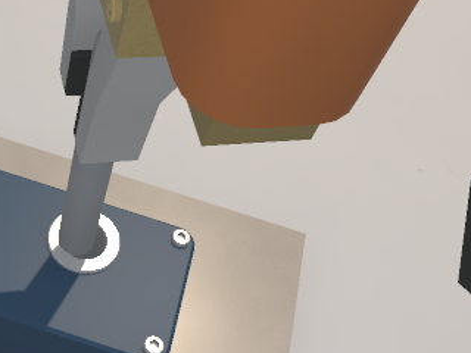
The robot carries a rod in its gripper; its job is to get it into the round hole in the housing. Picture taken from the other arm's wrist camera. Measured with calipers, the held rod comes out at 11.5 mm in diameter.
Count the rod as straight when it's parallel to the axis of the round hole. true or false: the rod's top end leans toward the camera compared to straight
false
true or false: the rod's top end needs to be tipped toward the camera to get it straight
true
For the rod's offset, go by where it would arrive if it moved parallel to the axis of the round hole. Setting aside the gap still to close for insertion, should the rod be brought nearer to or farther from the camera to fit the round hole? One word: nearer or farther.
farther
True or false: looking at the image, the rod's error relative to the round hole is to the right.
False
